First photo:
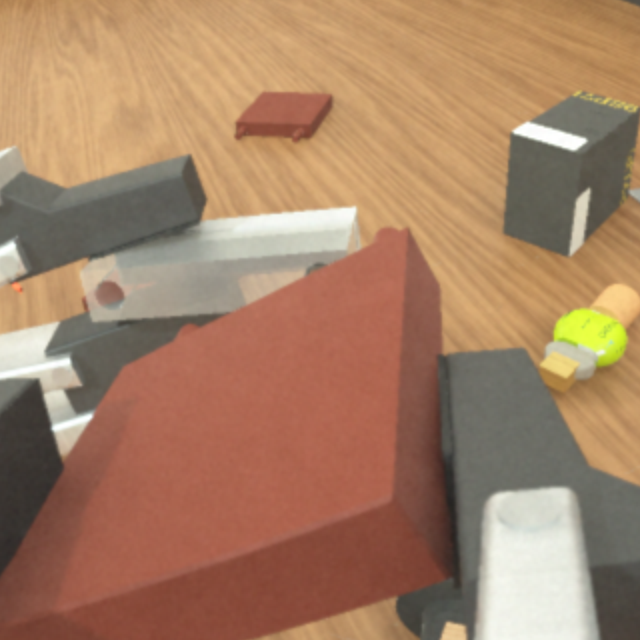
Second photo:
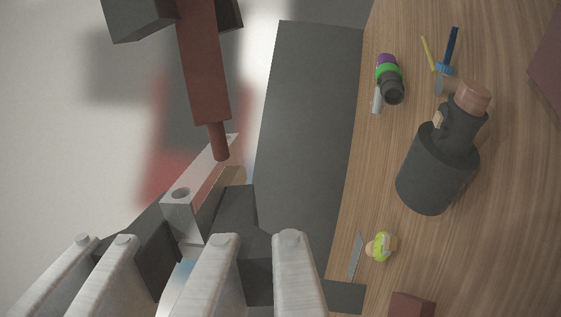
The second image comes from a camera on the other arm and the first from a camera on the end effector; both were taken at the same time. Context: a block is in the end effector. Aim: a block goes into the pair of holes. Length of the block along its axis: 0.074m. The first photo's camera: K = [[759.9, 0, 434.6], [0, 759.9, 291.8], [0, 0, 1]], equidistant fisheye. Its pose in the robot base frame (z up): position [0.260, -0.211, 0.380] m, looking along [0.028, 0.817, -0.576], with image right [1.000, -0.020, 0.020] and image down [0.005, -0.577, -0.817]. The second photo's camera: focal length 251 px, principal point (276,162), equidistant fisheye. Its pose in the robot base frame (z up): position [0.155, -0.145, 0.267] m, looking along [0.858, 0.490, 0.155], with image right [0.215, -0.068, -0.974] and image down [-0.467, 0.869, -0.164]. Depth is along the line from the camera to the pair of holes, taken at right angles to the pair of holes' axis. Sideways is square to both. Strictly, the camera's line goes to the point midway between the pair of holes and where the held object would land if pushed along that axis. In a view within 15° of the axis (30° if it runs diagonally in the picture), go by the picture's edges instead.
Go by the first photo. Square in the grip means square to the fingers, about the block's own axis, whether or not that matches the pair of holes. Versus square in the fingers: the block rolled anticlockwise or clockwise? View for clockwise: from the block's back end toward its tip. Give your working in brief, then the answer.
Across its tip, its midline runs from (278,278) to (293,301)
Square in the fingers, that would run from (283,276) to (288,303)
So it's rolled about 23° anticlockwise
Answer: Anticlockwise
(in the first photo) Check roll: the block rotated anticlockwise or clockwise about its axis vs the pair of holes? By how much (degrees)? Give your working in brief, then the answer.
Across its tip, its midline runs from (278,278) to (293,301)
Matched to the pair of holes, that would run from (283,276) to (288,303)
So it's rolled about 23° anticlockwise
Answer: Anticlockwise, 23°
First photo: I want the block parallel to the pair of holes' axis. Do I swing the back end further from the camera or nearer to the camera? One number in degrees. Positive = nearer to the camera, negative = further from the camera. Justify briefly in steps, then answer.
Tip at (286,290)
50 mm back along its center line: (218,469)
If it were straight, that would be at (223,469)
The difference has a component of 2.1 px further from the camera
At about 6.4 px/mm, that's 2.1 / 6.4 = 0.3 mm
Its back end leans asin(0.3 / 50) = 0° that way
Answer: 0
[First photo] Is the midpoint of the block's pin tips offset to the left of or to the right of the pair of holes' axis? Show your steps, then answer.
Tip at (286,290), pair of holes at (210,287)
Gap along the axis ≈ 2.7 mm
Pushed straight in, it lands at (288,283)
Its miss has a component of 68.5 px to the right
Scale that way ≈ 5.57 px/mm
Offset = 68.5 / 5.57 = 12.3 mm
Answer: Right
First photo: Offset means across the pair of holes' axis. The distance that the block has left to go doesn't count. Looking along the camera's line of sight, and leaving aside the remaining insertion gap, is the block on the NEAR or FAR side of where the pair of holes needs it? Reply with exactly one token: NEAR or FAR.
NEAR
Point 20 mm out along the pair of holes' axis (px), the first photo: (180,340)
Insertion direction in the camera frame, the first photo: [-0.02, -0.42, 0.91]
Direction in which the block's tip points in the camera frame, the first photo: [-0.01, -0.42, 0.91]
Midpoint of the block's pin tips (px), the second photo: (219,137)
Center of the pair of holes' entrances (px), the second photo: (206,160)
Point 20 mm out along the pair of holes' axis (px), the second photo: (193,105)
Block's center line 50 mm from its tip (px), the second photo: (196,9)
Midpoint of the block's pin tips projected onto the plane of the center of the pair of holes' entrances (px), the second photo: (220,143)
